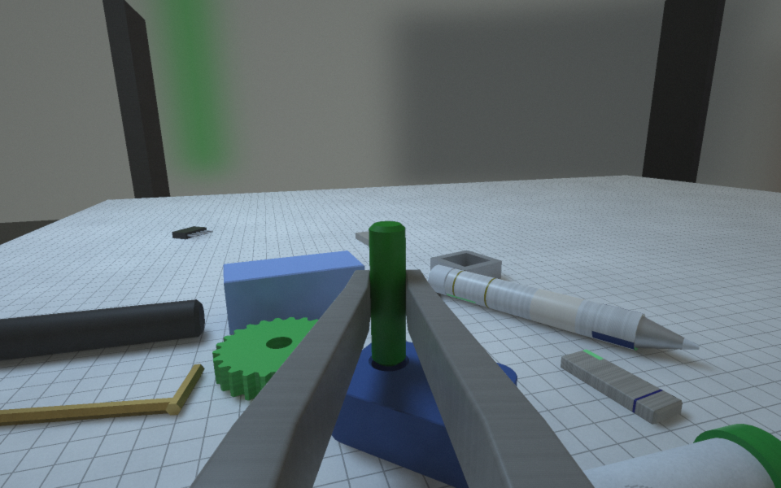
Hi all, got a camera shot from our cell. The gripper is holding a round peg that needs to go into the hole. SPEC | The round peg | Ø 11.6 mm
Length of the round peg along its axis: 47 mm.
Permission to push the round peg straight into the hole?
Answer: Yes. It's lined up and straight, so slide it straight in.
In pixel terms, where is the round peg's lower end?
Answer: (388, 359)
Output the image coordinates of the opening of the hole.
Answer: (388, 360)
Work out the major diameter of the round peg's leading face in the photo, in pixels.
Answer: 25 px
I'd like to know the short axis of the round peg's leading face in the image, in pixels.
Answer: 13 px
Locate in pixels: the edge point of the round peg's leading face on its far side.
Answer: (388, 353)
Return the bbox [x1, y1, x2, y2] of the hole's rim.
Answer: [371, 351, 406, 369]
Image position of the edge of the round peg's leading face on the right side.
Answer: (401, 359)
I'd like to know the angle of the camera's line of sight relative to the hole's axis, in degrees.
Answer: 61°
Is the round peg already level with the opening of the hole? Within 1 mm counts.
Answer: yes
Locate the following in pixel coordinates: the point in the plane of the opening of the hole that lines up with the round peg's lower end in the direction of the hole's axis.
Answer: (388, 360)
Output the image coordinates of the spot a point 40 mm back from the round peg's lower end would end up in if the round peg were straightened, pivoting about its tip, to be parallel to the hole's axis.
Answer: (386, 245)
